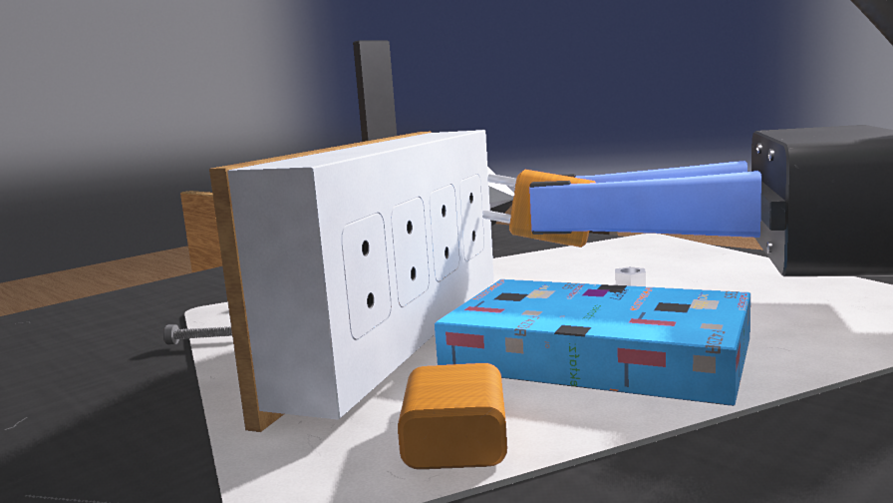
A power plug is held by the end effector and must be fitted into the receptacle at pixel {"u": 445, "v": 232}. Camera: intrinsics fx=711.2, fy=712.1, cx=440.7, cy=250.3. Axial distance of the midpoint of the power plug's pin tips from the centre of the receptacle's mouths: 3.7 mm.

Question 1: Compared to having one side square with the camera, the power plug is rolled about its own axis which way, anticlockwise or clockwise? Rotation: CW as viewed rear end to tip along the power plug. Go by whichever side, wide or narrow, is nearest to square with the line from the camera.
Anticlockwise

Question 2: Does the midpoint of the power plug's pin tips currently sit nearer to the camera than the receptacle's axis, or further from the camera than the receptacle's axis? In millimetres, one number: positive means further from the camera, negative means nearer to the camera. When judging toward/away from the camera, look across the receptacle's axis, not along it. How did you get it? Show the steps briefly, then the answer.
Tip at (485,196), receptacle at (445,232)
Gap along the axis ≈ 3.7 mm
Pushed straight in, it lands at (478,196)
Its miss has a component of 33.5 px further from the camera
Scale that way ≈ 0.71 px/mm
Offset = 33.5 / 0.71 = 47.2 mm
Answer: +47.2

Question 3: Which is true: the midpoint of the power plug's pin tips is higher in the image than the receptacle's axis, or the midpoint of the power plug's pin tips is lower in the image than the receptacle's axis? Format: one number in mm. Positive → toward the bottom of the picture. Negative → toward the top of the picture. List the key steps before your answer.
Tip at (485,196), receptacle at (445,232)
Gap along the axis ≈ 3.7 mm
Pushed straight in, it lands at (478,196)
Its miss has a component of 35.5 px toward the top of the picture
Scale that way ≈ 2.09 px/mm
Offset = 35.5 / 2.09 = 17.0 mm
Answer: -17.0

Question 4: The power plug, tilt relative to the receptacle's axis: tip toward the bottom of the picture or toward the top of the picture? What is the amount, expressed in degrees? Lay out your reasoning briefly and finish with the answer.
Tip at (485,196)
20 mm back along its center line: (524,202)
If it were straight, that would be at (523,195)
The difference has a component of 7.5 px toward the bottom of the picture
At about 2.01 px/mm, that's 7.5 / 2.01 = 3.7 mm
Its rear end leans asin(3.7 / 20) = 11° that way, so its tip points toward the top of the picture
Answer: 11° up

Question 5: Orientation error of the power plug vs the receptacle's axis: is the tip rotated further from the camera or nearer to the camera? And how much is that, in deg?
7° nearer

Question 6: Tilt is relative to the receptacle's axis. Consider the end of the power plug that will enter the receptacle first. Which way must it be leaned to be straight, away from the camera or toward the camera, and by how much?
Away from the camera, 7°
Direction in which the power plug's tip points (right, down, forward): [-0.95, -0.19, 0.24]
